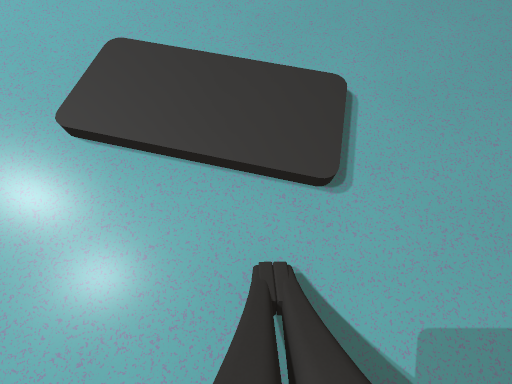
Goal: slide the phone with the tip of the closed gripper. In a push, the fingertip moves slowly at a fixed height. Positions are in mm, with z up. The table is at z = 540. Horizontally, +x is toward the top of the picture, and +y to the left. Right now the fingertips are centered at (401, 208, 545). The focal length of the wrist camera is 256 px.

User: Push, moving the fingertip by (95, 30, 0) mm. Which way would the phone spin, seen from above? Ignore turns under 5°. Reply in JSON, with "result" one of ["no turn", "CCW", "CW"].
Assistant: {"result": "CCW"}

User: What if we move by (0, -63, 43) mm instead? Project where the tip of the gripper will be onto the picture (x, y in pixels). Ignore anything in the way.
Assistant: (484, 248)
